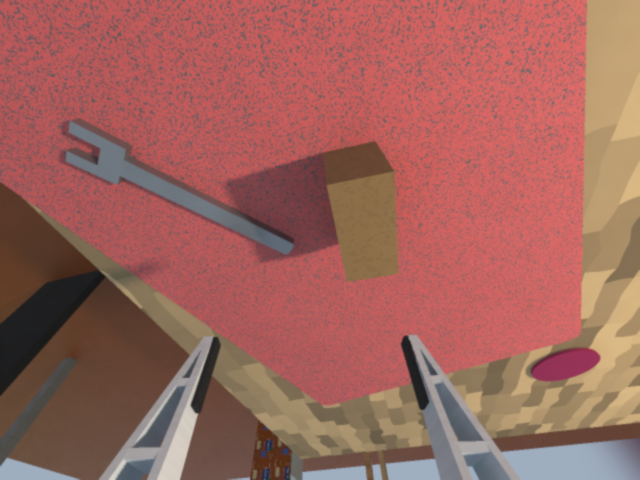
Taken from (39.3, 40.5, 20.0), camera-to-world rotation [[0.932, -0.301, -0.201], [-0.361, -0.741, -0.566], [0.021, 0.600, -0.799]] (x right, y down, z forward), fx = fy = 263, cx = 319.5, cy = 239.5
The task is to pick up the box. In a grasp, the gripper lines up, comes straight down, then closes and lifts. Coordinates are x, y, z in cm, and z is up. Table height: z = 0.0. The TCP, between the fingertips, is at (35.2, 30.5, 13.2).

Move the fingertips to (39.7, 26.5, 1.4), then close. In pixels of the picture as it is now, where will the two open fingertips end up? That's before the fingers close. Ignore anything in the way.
(330, 229) and (425, 229)

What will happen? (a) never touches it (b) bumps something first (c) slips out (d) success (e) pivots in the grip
d

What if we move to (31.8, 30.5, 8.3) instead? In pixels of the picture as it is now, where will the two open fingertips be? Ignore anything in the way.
(195, 282) and (328, 282)

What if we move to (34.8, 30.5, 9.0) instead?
(234, 277) and (376, 277)

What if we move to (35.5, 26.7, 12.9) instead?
(267, 370) and (419, 369)

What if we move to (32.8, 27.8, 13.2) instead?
(210, 377) and (366, 375)
